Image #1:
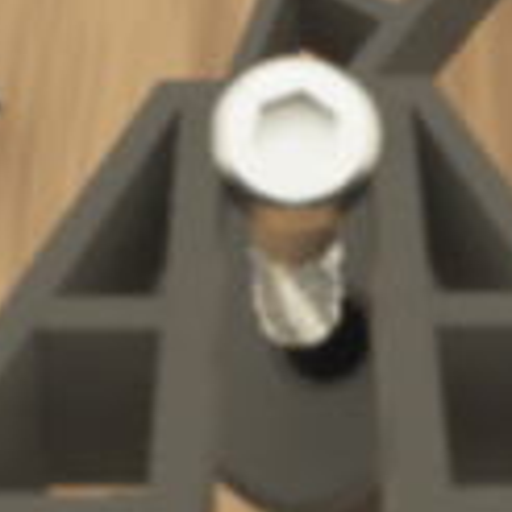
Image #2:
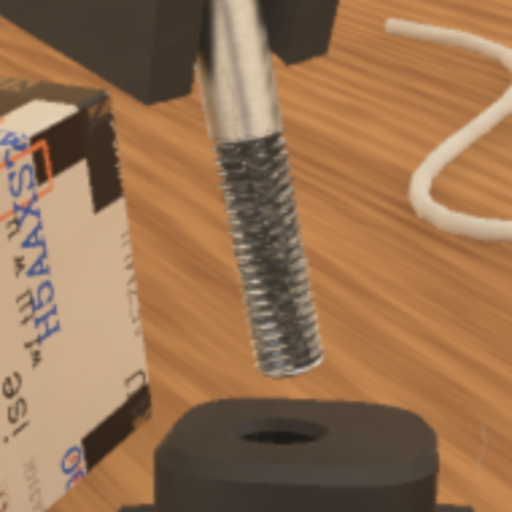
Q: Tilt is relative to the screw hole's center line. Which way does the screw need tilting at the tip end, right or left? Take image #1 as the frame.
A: Right
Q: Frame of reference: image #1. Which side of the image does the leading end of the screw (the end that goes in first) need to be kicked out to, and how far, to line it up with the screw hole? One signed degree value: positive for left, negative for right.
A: -15°
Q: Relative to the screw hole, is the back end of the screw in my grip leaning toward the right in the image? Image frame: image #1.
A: Yes
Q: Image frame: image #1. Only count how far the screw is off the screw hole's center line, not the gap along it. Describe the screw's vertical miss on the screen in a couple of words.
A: Too far up
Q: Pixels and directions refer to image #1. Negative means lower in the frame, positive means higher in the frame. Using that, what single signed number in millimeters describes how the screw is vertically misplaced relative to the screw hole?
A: +0.9 mm
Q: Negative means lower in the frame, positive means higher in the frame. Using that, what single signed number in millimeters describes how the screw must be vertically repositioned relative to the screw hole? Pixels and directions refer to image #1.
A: -0.9 mm
